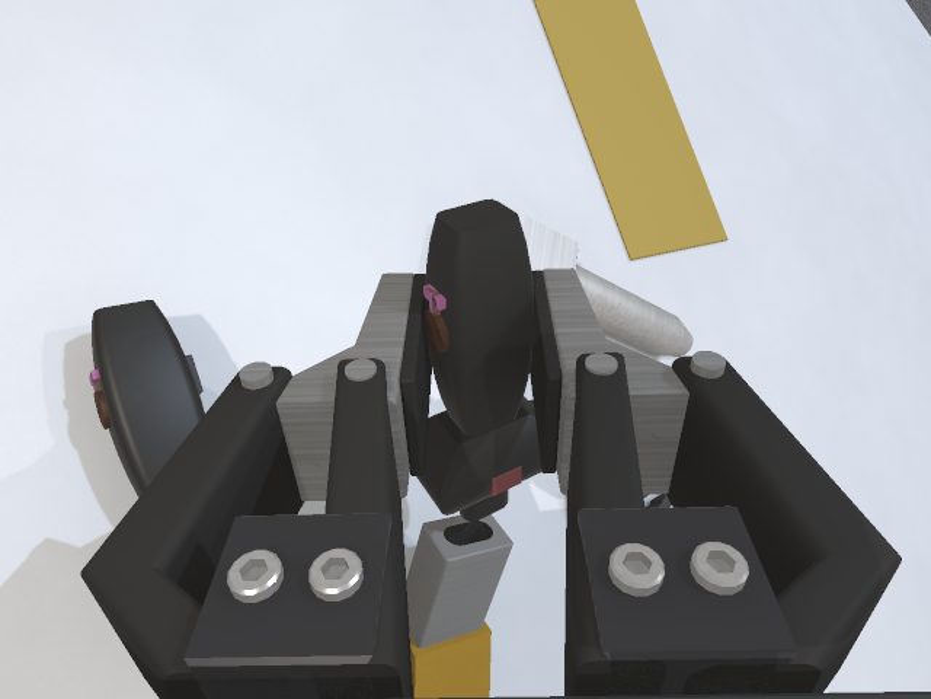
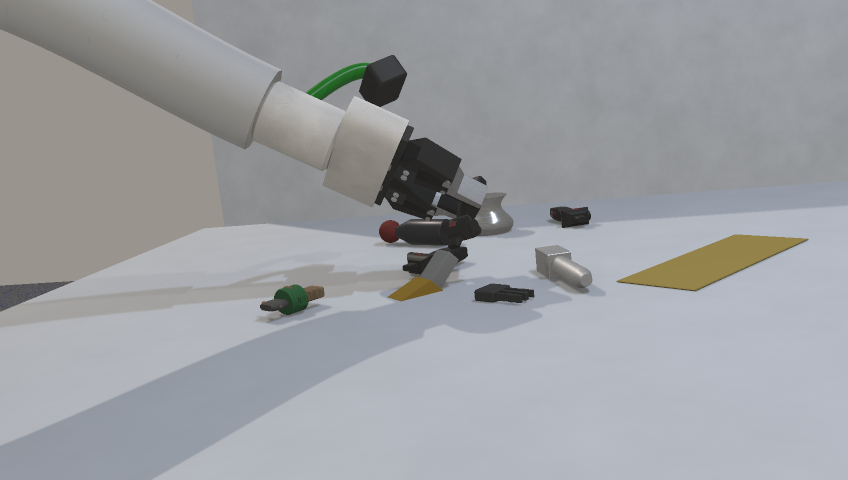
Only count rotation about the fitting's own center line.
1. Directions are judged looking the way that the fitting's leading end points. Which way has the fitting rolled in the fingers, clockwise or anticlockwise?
Anticlockwise
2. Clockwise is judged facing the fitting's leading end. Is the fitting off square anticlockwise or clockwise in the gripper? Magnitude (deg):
30° clockwise
